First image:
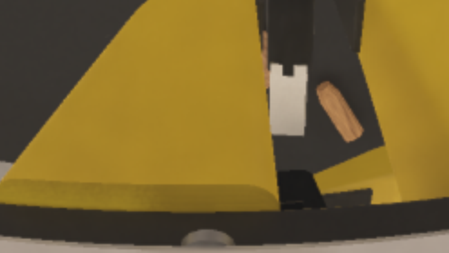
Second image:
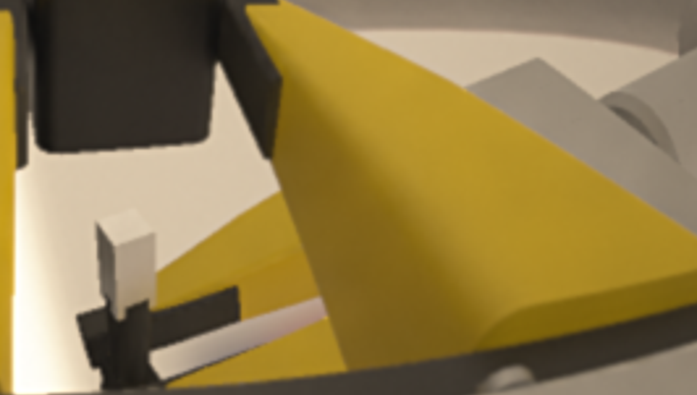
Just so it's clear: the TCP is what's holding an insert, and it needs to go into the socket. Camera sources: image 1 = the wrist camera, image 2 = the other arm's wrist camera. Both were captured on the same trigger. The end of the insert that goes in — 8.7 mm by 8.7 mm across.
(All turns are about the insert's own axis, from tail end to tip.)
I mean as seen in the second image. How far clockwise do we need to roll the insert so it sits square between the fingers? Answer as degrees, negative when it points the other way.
+10
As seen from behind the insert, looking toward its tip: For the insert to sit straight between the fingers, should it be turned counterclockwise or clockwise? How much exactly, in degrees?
Counterclockwise, 10°
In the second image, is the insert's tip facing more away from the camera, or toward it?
Toward
